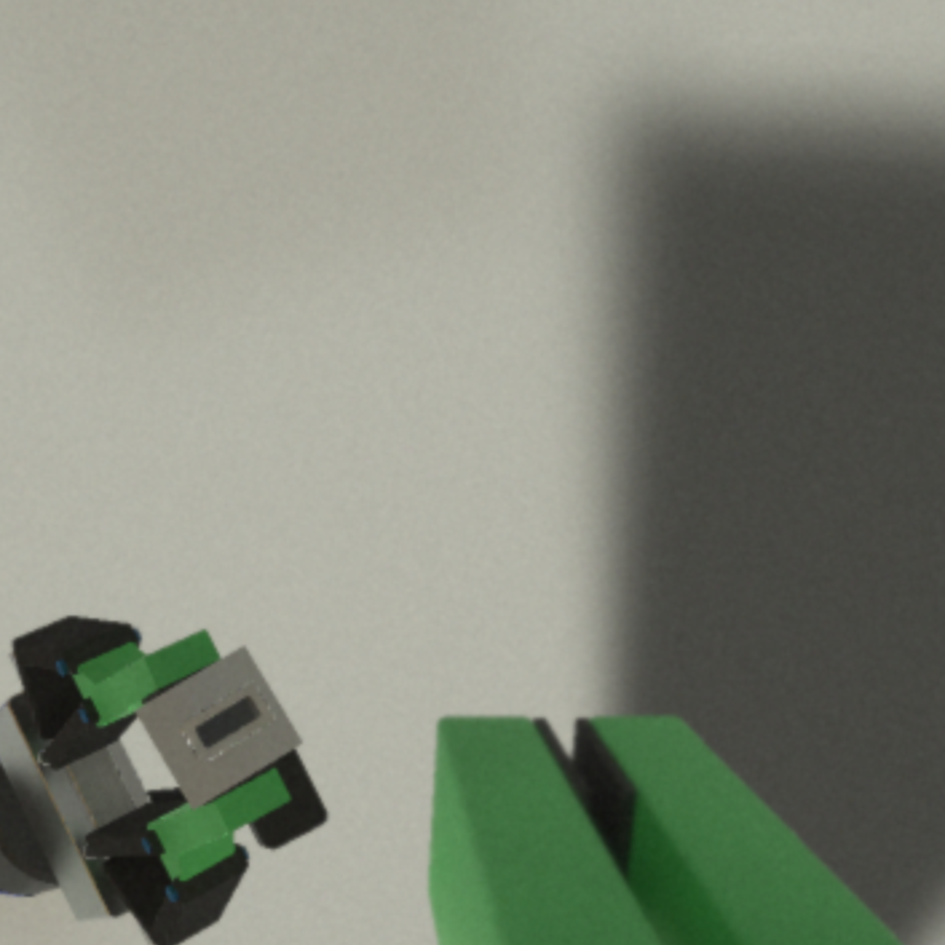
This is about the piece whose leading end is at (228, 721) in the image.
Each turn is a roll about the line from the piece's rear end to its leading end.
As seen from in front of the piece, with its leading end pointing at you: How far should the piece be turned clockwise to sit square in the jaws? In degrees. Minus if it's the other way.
4.4
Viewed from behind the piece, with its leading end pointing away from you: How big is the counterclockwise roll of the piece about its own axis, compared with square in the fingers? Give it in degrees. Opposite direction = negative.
-4.4
